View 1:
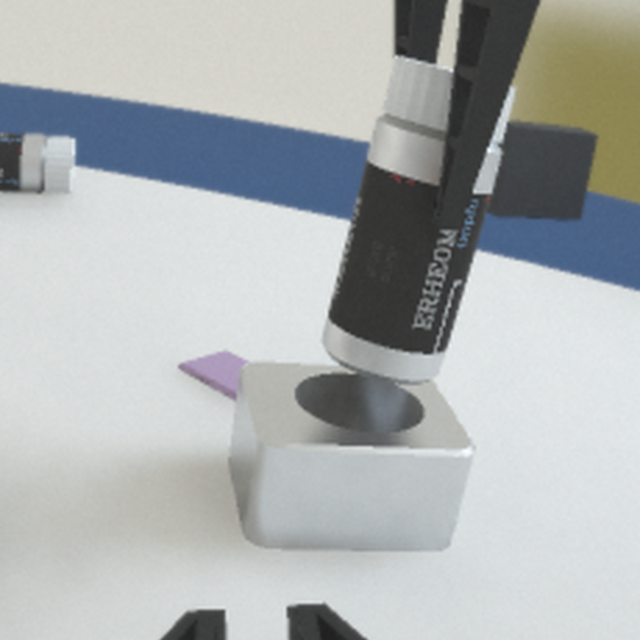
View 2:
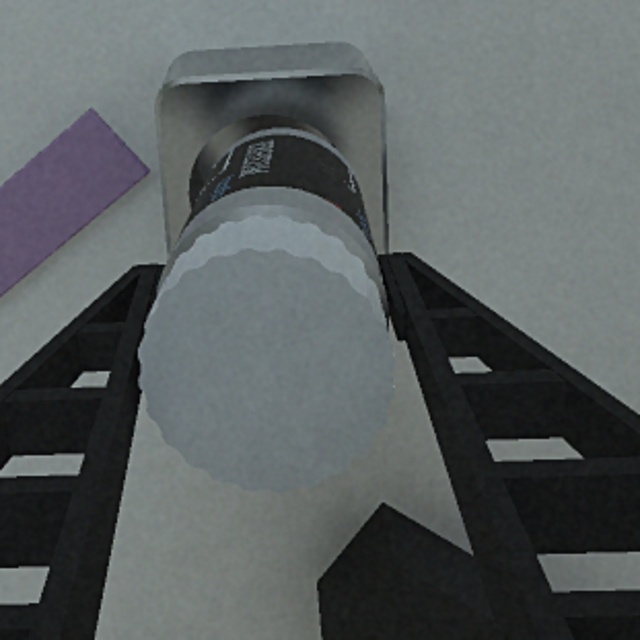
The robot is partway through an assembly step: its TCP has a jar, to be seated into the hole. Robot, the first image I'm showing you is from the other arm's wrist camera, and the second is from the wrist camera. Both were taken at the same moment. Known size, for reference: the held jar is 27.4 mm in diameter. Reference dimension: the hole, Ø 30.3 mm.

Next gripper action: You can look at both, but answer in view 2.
Tilt the jar's back end 3° right and 6° away from the camera, pivoting on its leading end. Move the jar 2 mm left and 2 mm away from the camera. Then guide it straight in.
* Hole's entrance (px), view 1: x=359, y=401
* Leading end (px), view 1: x=378, y=363
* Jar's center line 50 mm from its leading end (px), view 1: x=436, y=146
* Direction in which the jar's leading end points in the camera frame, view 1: [-0.19, 0.90, 0.39]
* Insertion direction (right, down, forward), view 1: [-0.09, 0.89, 0.45]
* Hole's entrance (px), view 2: x=268, y=192
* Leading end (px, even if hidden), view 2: x=282, y=202
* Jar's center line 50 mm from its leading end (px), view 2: x=271, y=310
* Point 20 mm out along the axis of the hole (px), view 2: x=270, y=234
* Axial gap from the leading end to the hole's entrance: 11 mm
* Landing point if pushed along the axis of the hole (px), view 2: x=280, y=181
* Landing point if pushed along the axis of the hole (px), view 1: x=370, y=406
